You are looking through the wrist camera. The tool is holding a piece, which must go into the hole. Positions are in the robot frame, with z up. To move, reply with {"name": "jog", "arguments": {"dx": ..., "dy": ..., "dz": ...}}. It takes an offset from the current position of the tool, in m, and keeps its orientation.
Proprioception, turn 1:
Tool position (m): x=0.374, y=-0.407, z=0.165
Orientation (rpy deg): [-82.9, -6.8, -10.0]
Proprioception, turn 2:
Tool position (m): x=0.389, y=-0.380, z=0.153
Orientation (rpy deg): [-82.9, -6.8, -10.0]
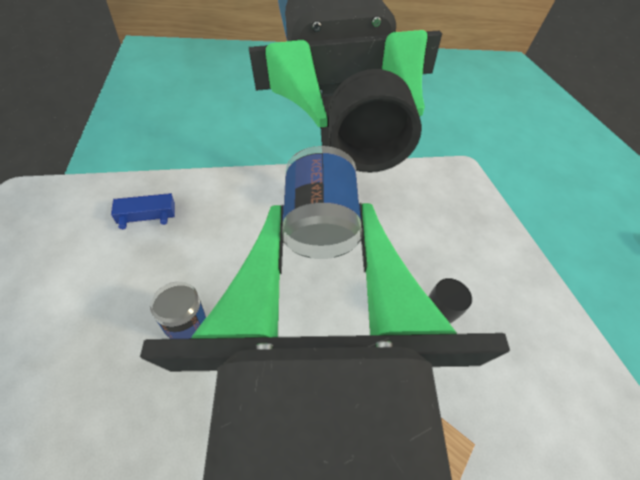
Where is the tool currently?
x=0.389, y=-0.380, z=0.153
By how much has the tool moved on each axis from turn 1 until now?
x=0.015, y=0.027, z=-0.012
